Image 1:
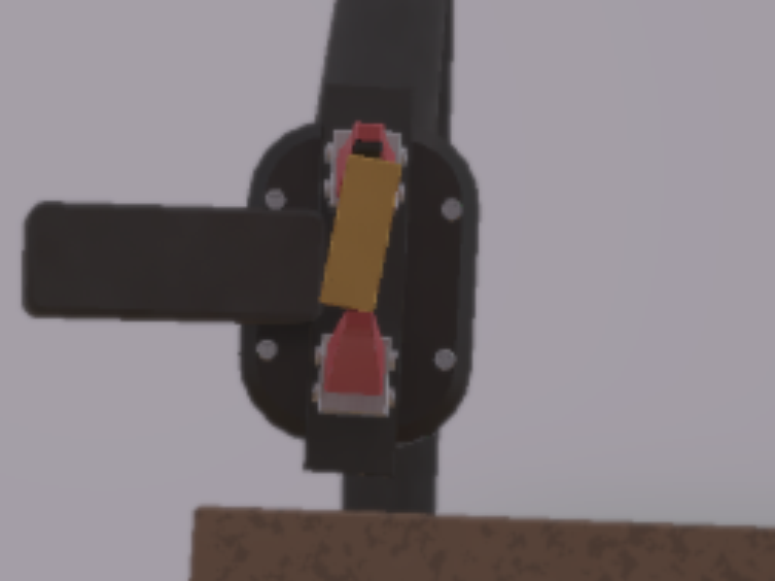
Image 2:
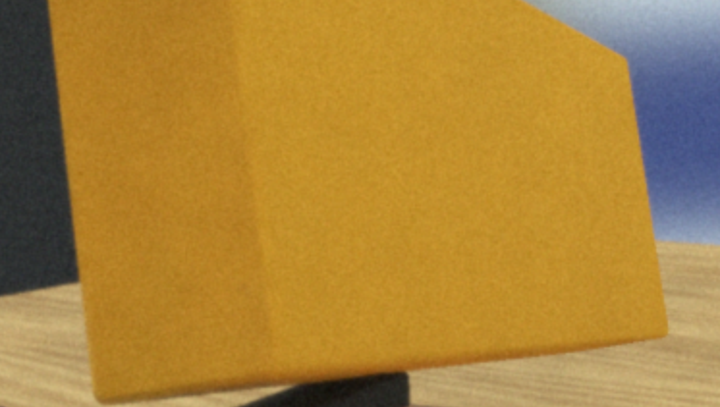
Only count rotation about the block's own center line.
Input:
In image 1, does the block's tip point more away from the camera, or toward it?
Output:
Toward
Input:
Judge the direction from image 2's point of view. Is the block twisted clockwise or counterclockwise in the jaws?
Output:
Counterclockwise
